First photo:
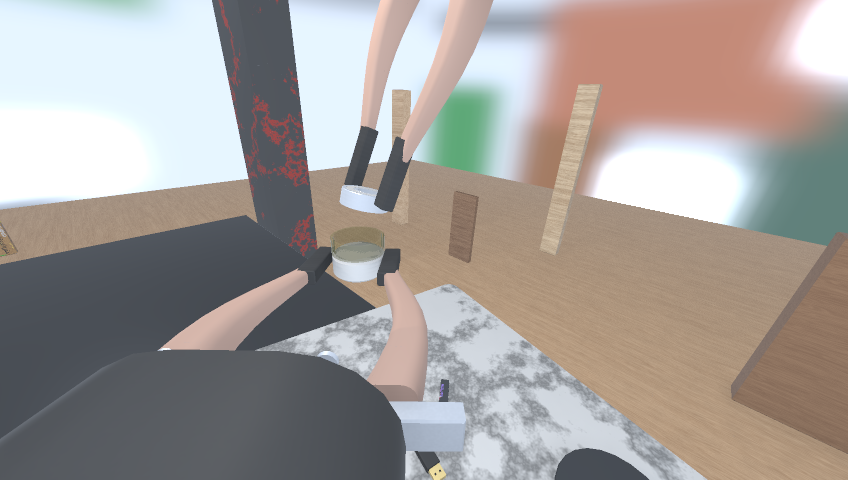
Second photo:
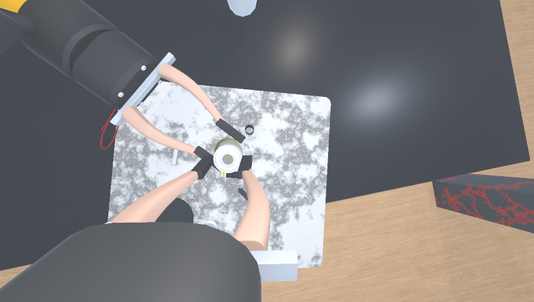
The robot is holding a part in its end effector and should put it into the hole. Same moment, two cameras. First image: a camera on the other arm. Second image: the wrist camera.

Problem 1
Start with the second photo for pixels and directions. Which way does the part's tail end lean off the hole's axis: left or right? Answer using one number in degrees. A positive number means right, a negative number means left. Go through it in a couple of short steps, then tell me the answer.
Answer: Leading end at (229, 157)
10 mm back along its center line: (227, 159)
If it were straight, that would be at (228, 157)
The difference has a component of 0.3 px left
At about 1.04 px/mm, that's 0.3 / 1.04 = 0.3 mm
Its tail end leans asin(0.3 / 10) = 2° that way, so its leading end points right
Final answer: -2
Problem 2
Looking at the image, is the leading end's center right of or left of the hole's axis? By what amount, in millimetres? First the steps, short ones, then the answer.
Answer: Leading end at (229, 157), hole at (228, 151)
Gap along the axis ≈ 17.0 mm
Pushed straight in, it lands at (230, 157)
Its miss has a component of 1.8 px right
Scale that way ≈ 0.9 px/mm
Offset = 1.8 / 0.9 = 2.0 mm
Final answer: 2.0 mm right
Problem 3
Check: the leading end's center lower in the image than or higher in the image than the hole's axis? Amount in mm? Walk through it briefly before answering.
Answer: Leading end at (229, 157), hole at (228, 151)
Gap along the axis ≈ 17.0 mm
Pushed straight in, it lands at (230, 157)
Its miss has a component of 5.3 px down in the image
Scale that way ≈ 0.89 px/mm
Offset = 5.3 / 0.89 = 6.0 mm
Final answer: 6.0 mm lower
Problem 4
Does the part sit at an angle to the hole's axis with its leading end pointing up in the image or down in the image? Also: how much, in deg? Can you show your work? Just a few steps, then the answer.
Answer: Leading end at (229, 157)
10 mm back along its center line: (227, 159)
If it were straight, that would be at (228, 157)
The difference has a component of 2.2 px down in the image
At about 1.02 px/mm, that's 2.2 / 1.02 = 2.2 mm
Its tail end leans asin(2.2 / 10) = 13° that way, so its leading end points up in the image
Final answer: 13° up
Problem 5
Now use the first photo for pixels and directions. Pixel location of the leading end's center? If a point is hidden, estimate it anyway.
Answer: (364, 206)
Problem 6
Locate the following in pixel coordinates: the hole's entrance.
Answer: (357, 235)
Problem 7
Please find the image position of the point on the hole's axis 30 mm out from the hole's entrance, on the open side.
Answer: (355, 186)
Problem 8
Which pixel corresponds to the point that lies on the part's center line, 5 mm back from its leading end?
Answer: (365, 197)
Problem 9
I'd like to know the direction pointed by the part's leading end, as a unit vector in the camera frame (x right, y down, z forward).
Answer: [-0.23, 0.93, 0.28]
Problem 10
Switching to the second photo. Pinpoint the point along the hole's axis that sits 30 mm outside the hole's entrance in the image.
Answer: (225, 151)
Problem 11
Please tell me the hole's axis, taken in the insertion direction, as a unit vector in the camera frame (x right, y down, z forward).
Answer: [-0.11, 0.01, 0.99]
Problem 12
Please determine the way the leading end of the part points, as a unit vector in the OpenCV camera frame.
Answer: [-0.07, -0.21, 0.98]
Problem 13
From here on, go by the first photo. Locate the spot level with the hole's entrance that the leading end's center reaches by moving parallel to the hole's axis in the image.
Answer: (365, 232)
